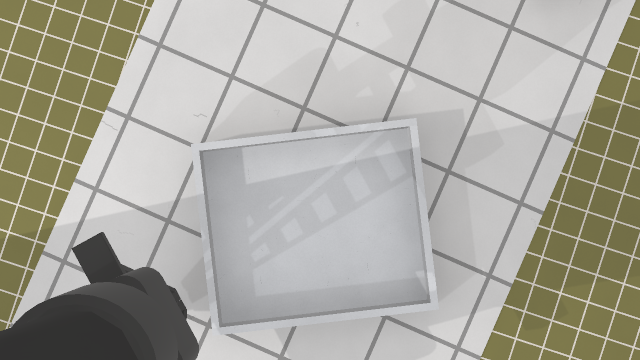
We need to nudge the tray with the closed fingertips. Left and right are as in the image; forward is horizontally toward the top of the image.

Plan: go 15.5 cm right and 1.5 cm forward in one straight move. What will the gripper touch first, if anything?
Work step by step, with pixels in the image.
Path of the gripper's tip: (176, 301) to (459, 274)
Height above the table: 0.6 cm to 0.6 cm
After 1.3 cm, a finger hits the tray at (211, 315).
Answer: The tray
